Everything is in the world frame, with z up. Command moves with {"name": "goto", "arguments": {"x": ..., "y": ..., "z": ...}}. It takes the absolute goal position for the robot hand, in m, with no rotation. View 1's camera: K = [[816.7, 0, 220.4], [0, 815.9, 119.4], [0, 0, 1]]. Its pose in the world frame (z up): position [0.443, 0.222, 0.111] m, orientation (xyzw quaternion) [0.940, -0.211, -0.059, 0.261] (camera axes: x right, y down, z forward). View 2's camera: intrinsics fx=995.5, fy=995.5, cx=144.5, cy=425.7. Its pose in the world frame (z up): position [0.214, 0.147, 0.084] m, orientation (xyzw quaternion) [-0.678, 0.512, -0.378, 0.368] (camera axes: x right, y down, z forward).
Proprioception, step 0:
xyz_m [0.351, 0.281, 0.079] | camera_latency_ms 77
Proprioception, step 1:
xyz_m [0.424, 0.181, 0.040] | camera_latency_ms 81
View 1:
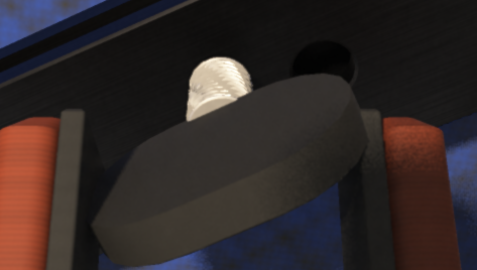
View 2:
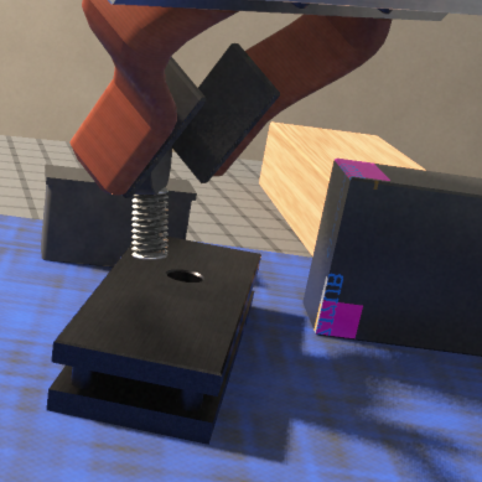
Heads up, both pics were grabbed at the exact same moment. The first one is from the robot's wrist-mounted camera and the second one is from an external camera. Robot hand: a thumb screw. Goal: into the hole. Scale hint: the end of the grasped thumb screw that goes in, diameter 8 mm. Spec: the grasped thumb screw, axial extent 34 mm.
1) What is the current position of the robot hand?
[0.424, 0.181, 0.040]
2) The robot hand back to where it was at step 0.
{"name": "goto", "arguments": {"x": 0.351, "y": 0.281, "z": 0.079}}
